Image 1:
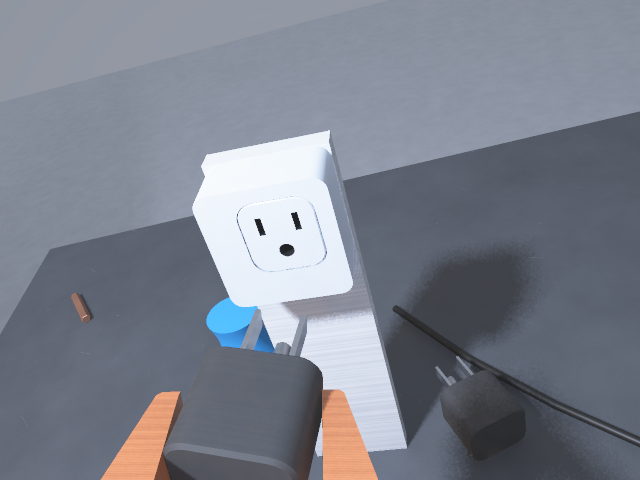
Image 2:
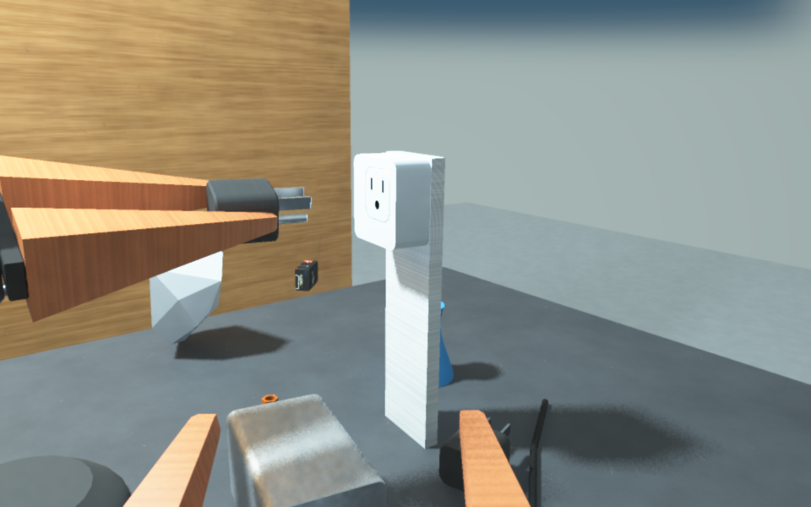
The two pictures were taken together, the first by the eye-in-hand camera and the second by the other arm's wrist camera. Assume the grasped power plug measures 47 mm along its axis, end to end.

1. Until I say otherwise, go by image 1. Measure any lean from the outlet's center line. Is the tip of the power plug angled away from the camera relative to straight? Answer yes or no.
no
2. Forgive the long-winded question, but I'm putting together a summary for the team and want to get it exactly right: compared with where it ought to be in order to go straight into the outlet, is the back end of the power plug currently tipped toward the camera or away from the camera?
Away
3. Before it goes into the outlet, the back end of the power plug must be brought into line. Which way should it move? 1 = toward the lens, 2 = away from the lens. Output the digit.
1
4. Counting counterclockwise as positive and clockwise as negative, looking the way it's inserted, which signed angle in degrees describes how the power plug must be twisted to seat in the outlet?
13°
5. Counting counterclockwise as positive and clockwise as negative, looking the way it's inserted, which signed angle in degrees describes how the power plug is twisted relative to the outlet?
-13°
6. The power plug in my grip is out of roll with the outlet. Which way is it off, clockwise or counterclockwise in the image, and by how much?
Clockwise, by 13°.
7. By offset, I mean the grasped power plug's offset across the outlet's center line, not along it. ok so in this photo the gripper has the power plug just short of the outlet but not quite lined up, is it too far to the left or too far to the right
too far to the right
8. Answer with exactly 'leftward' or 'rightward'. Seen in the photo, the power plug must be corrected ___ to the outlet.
leftward
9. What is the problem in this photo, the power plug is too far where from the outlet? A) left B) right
B
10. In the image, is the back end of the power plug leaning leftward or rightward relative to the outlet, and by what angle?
Leftward, 7°
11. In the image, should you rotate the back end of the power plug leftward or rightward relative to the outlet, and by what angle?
Rightward, 7°
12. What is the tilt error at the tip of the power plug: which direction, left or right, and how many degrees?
Right, 7°
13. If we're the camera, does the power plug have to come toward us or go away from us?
toward us
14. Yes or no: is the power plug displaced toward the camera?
No
